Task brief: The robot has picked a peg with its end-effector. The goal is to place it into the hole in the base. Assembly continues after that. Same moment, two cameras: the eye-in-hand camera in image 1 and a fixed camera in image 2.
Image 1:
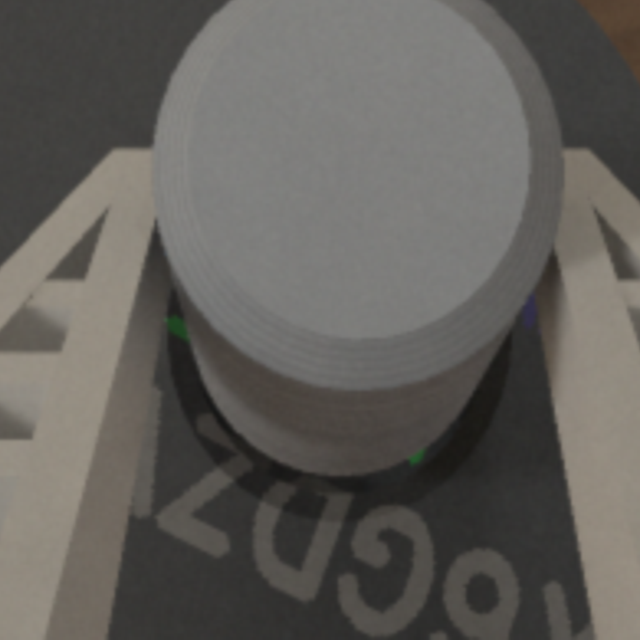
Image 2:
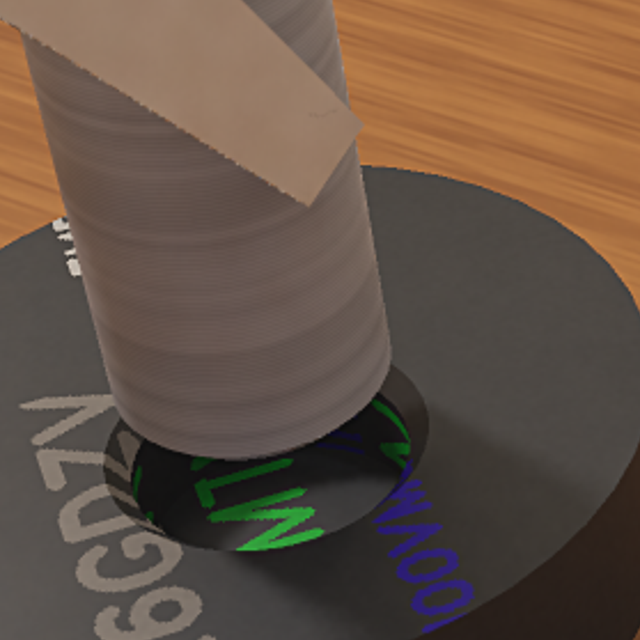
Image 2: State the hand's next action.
It's lined up and straight, so push it straight in.
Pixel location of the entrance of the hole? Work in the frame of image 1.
[339, 321]
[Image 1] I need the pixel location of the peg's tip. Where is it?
[340, 306]
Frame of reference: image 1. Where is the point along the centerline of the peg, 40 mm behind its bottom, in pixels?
[355, 183]
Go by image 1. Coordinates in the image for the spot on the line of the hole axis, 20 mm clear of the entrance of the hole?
[341, 271]
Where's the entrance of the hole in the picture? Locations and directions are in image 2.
[267, 441]
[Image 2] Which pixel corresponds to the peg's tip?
[255, 385]
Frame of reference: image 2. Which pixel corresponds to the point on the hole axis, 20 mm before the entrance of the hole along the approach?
[221, 237]
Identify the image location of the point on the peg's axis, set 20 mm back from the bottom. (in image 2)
[211, 176]
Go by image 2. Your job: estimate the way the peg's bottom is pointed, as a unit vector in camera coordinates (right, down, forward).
[0.02, 0.74, 0.67]
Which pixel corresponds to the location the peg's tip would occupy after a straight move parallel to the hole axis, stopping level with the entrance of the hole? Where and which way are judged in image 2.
[268, 440]
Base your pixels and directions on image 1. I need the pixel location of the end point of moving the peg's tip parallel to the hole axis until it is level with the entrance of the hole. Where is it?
[340, 319]
